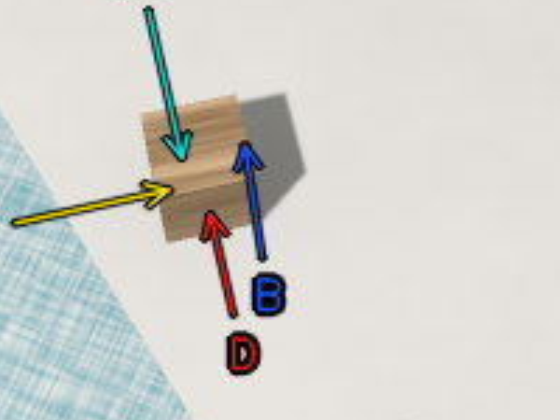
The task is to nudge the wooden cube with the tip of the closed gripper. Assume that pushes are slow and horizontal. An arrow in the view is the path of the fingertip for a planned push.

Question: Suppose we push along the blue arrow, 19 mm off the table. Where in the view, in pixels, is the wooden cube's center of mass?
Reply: [201, 169]

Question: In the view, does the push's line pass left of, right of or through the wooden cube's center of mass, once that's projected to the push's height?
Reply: Right of it

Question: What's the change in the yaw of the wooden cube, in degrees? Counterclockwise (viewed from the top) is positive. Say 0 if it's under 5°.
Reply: 26
